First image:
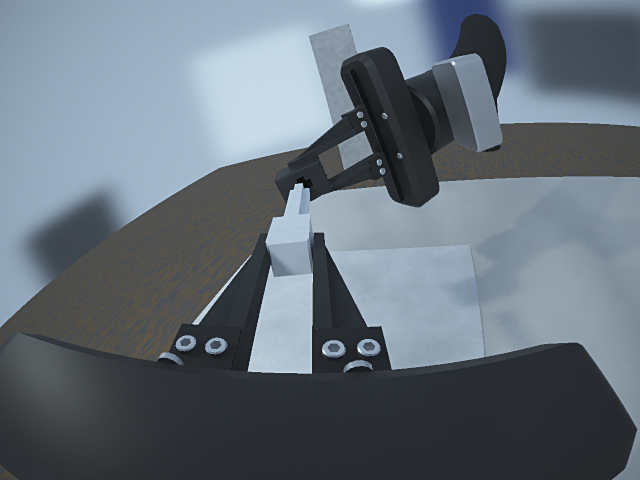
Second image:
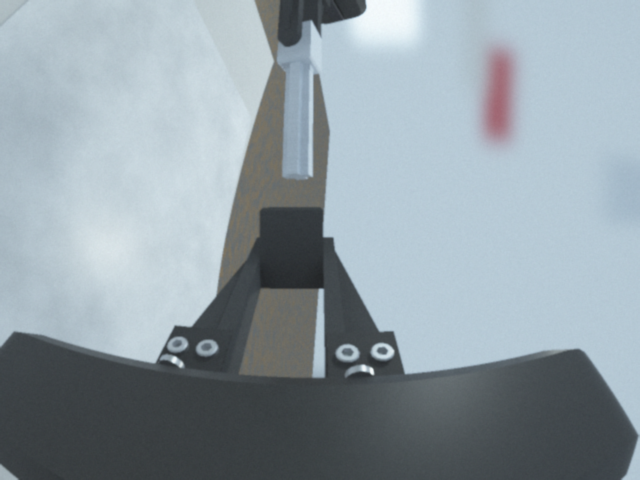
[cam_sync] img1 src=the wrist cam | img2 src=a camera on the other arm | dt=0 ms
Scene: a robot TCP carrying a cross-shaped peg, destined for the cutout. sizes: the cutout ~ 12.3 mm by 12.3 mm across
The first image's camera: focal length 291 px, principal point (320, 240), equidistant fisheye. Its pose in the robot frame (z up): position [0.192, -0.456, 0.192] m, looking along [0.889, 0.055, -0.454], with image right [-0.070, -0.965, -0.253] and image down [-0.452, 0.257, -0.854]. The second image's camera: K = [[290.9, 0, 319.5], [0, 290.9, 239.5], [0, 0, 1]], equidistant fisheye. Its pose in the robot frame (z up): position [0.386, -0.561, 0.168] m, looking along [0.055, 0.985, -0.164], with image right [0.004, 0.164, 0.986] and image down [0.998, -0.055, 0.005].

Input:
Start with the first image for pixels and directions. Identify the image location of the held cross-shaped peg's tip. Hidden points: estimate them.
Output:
(300, 192)
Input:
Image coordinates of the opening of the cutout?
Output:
(303, 185)
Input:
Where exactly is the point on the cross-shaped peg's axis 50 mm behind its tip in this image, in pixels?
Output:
(295, 227)
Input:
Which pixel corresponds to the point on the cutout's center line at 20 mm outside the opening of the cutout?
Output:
(304, 194)
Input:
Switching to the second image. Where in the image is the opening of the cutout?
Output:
(295, 209)
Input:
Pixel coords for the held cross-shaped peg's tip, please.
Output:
(297, 176)
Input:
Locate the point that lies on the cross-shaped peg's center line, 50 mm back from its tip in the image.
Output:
(299, 75)
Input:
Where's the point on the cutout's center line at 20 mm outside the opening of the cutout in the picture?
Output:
(295, 161)
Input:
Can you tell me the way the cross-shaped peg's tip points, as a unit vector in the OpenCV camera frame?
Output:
[0.00, 1.00, -0.01]
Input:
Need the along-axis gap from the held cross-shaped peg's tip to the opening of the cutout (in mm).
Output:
14.0 mm
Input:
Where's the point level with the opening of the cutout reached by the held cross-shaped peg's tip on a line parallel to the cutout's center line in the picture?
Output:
(297, 209)
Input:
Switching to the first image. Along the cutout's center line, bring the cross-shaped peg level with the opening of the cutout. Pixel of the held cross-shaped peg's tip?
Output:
(300, 186)
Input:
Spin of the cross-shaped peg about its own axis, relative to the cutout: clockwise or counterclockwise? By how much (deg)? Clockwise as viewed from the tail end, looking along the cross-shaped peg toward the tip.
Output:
clockwise, 18 degrees
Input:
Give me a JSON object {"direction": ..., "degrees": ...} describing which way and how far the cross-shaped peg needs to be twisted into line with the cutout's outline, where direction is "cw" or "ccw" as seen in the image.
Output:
{"direction": "ccw", "degrees": 18}
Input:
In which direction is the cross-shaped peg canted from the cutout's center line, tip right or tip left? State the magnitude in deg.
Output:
right, 3 degrees
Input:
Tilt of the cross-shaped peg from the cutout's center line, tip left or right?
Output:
right
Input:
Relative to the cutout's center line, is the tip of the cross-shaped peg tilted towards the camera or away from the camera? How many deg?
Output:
towards, 1 degree
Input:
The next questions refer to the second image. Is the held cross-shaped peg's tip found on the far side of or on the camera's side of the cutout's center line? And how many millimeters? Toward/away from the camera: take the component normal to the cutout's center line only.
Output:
far side, 2.2 mm
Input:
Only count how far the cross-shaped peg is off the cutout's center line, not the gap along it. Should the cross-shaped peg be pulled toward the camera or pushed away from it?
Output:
pulled
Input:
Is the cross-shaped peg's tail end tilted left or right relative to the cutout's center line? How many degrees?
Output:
0 degrees
